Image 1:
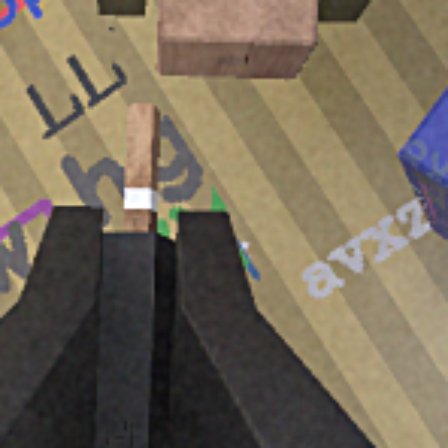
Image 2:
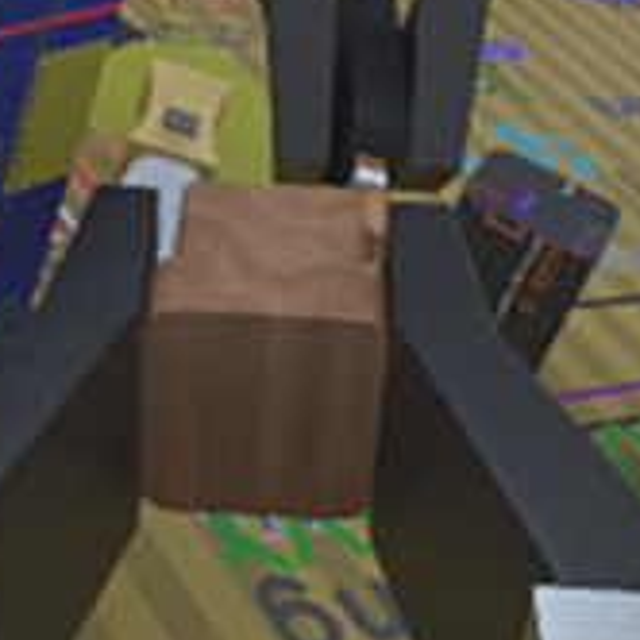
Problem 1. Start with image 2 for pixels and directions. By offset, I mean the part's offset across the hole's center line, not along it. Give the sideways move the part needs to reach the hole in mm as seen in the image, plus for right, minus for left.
-9.5 mm

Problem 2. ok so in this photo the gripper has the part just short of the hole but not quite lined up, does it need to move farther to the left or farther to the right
farther to the left

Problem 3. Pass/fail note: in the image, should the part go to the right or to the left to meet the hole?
To the left

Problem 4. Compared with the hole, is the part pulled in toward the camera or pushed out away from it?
Pushed out
